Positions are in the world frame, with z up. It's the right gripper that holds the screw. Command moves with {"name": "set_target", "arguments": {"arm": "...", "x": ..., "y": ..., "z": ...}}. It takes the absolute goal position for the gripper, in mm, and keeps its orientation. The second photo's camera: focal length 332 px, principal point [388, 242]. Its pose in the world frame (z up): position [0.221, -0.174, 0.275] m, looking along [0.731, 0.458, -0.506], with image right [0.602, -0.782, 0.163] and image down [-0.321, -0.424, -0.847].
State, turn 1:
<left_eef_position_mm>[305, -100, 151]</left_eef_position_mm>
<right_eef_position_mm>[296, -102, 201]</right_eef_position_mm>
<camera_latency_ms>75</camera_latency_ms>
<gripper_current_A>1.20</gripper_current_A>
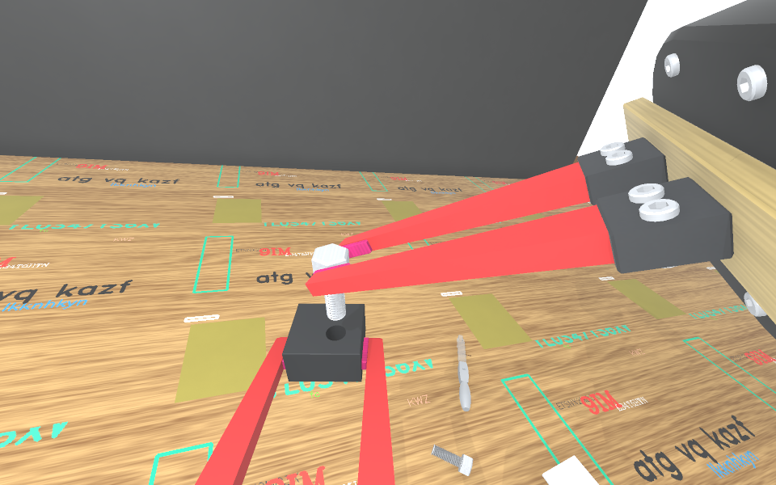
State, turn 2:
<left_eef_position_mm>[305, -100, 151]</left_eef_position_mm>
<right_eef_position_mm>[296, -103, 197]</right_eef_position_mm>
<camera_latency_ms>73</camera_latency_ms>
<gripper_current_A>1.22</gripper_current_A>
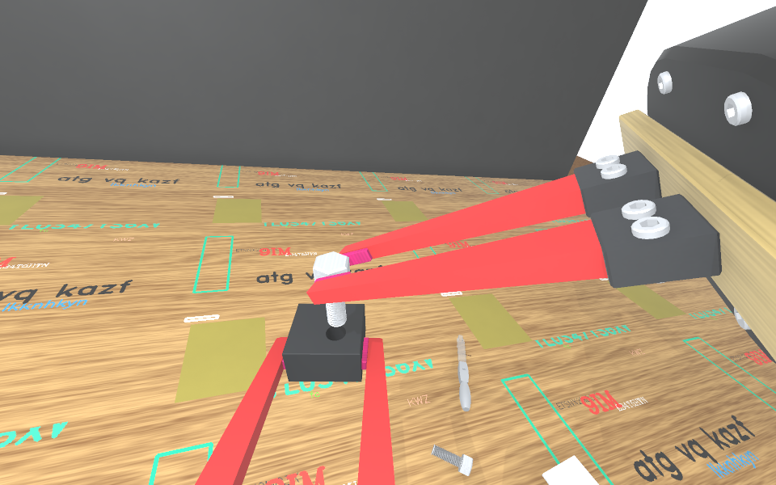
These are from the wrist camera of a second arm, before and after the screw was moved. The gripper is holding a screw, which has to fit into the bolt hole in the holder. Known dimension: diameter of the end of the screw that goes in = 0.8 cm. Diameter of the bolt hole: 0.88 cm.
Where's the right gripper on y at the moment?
-103

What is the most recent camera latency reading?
73 ms
